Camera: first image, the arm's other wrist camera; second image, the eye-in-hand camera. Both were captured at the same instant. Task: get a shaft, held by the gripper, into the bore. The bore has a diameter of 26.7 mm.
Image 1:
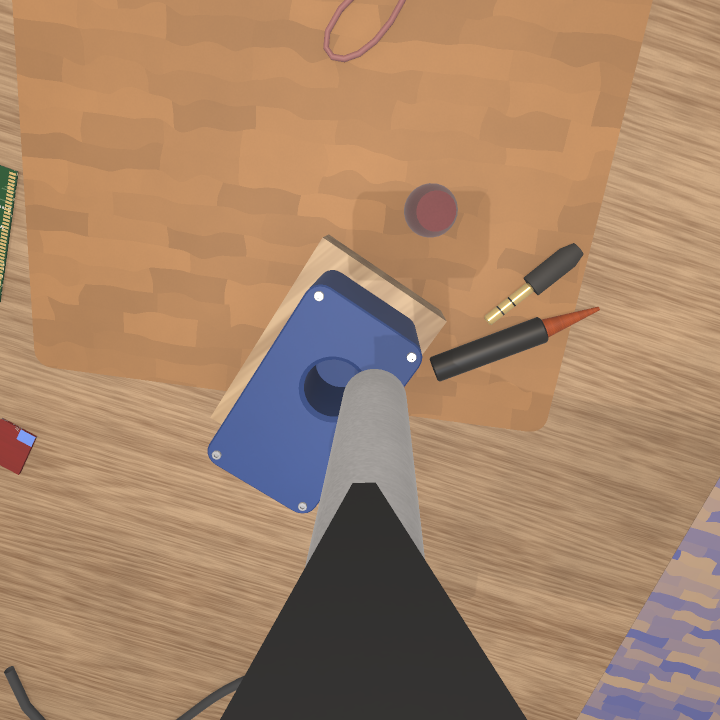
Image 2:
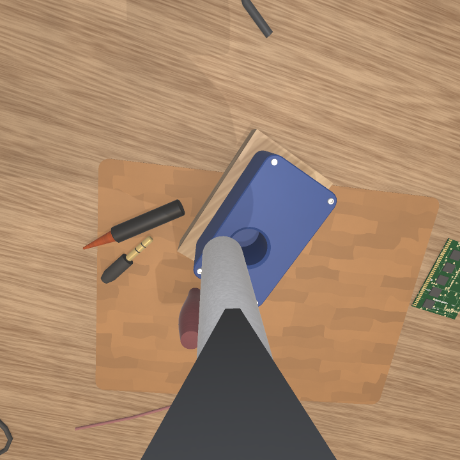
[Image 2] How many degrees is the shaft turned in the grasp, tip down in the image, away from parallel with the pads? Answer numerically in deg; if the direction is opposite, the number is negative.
0

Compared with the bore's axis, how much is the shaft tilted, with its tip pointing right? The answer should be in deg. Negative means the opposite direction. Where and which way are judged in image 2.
0

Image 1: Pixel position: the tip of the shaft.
(374, 399)

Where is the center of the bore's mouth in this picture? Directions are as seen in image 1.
(333, 390)

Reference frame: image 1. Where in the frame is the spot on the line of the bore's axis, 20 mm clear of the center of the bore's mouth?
(328, 407)

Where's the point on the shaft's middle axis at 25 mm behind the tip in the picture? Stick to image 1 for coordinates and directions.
(373, 423)

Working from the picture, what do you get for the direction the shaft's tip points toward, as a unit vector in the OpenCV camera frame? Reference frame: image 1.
[0.05, -0.29, 0.96]

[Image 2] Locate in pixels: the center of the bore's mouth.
(248, 248)

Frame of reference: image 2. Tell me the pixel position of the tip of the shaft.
(222, 255)

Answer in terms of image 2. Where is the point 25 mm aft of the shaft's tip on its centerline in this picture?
(224, 271)

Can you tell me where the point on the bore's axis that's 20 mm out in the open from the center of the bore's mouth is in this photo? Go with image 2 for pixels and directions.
(252, 259)

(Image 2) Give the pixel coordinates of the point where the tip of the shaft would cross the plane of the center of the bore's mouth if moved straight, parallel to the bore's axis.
(222, 249)

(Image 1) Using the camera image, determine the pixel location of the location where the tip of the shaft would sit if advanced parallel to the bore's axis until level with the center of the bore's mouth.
(375, 390)
